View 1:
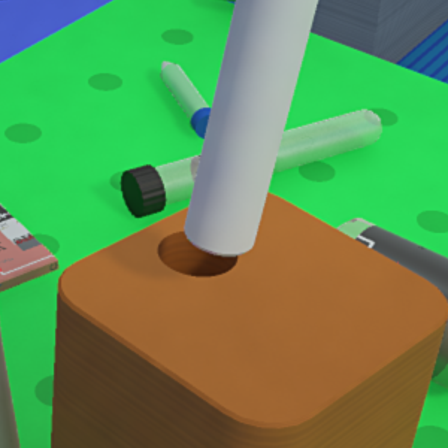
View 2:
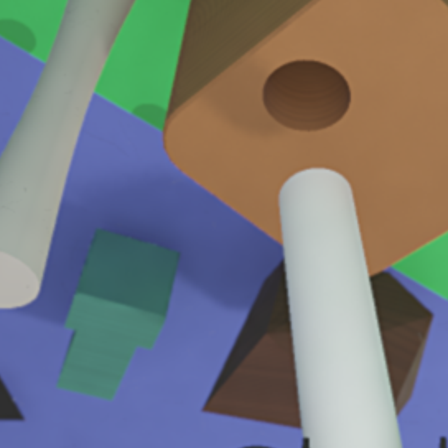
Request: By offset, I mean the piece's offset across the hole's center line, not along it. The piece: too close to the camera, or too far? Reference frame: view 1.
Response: Too close

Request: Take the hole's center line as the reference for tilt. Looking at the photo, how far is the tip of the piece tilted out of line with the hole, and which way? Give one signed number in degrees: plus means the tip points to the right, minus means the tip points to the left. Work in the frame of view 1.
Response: -5.4°

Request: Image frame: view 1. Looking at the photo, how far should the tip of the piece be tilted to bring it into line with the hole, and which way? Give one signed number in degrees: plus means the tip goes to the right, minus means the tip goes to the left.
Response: 5.4°

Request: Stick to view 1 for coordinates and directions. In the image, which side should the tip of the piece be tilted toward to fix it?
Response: Right

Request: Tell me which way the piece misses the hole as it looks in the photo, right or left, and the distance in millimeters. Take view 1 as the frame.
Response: Right, 4.1 millimeters

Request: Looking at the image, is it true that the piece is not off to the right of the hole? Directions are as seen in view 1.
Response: No

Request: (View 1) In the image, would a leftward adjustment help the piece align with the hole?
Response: Yes

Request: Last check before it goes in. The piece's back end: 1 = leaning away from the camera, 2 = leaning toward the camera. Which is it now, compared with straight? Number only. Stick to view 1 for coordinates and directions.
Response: 1

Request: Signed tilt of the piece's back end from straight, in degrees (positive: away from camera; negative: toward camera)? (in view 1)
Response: +4.6°
